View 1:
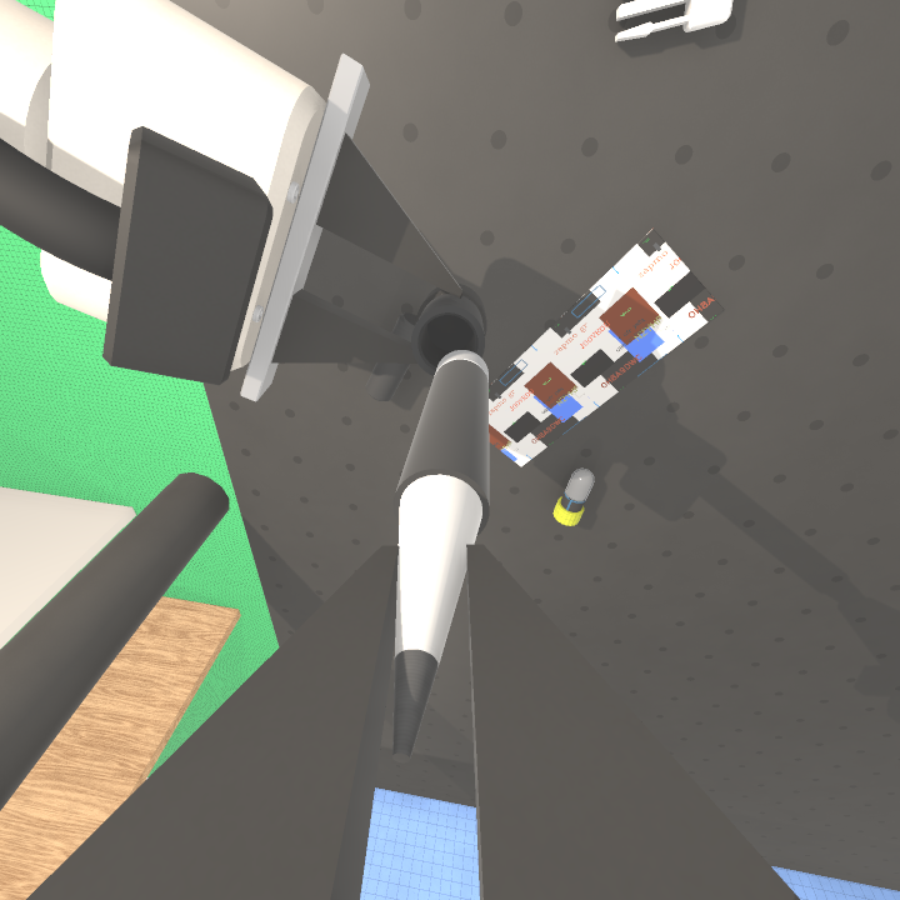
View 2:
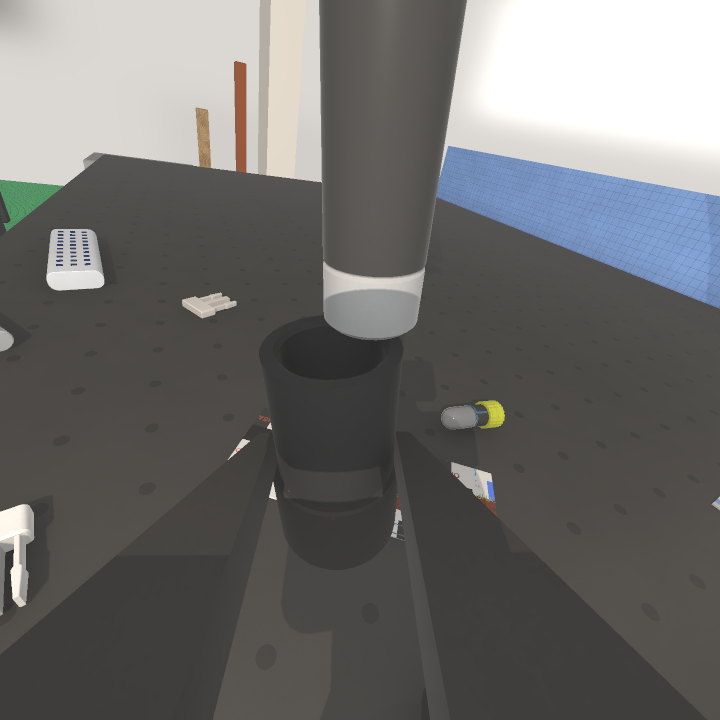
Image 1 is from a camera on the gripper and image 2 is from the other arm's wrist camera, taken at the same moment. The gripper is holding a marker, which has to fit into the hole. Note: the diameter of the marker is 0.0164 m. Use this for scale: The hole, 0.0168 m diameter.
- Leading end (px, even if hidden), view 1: [462, 374]
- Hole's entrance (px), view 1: [447, 343]
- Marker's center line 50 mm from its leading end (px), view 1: [450, 450]
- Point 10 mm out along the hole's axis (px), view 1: [446, 352]
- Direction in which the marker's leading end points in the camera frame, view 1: [0.09, -0.48, 0.87]
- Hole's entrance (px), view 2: [331, 345]
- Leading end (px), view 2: [370, 319]
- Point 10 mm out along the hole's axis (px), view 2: [329, 284]
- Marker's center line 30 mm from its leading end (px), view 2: [384, 111]
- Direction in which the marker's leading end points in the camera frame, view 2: [-0.03, 0.82, 0.57]
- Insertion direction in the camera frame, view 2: [0.00, 0.84, 0.55]
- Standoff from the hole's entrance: 0.4 mm
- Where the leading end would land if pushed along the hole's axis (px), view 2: [370, 321]
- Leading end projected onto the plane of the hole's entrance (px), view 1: [462, 374]
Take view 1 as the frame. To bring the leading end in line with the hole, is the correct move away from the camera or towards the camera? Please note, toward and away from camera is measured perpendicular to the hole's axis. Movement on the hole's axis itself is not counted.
Towards
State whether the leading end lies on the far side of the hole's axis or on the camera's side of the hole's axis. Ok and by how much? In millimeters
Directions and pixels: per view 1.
Far side, 9.1 mm
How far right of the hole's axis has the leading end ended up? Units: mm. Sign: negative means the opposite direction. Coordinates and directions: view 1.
5.5
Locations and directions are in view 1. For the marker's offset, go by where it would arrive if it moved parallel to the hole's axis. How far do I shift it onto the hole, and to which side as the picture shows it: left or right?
5.5 mm to the left
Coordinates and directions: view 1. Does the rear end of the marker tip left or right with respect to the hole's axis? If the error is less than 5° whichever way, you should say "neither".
neither
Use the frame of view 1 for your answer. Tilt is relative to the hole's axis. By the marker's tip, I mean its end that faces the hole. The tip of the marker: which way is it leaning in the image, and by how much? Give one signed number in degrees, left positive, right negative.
-2°
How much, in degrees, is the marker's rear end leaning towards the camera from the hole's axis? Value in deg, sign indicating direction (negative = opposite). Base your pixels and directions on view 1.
-1
